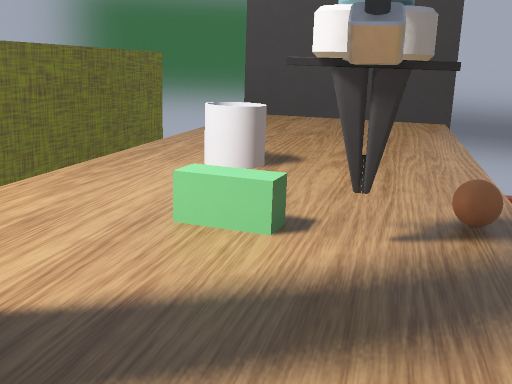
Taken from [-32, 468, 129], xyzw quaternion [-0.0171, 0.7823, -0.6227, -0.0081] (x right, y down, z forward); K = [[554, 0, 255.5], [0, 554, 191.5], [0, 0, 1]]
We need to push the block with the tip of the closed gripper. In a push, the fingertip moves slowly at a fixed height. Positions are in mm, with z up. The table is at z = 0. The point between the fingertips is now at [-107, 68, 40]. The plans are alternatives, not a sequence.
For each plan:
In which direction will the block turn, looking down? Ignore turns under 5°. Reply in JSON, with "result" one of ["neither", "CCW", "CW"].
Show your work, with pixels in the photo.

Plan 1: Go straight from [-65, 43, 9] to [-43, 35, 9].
Center of mass: [230, 197]
Path: [301, 221] to [272, 217]
The line of the push goes through the center of mass.
That leaves almost no lever to turn it.
Answer: {"result": "neither"}

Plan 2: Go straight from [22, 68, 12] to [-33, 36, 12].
Center of mass: [230, 197]
Path: [187, 222] to [260, 213]
Looking along the push, its line passes 24 mm right of the center of mass.
Pushing on the right turns it counterclockwise.
Answer: {"result": "CCW"}

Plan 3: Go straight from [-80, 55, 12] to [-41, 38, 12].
Center of mass: [230, 197]
Path: [320, 222] to [270, 215]
The line of the push goes through the center of mass.
That leaves almost no lever to turn it.
Answer: {"result": "neither"}

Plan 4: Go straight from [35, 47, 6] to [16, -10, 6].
Center of mass: [230, 197]
Path: [174, 220] to [206, 204]
Looking along the push, its line passes 32 mm left of the center of mass.
Pushing on the left turns it clockwise.
Answer: {"result": "CW"}

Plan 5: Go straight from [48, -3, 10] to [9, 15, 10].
Center of mass: [230, 197]
Path: [169, 201] to [211, 208]
The line of the push goes through the center of mass.
That leaves almost no lever to turn it.
Answer: {"result": "neither"}
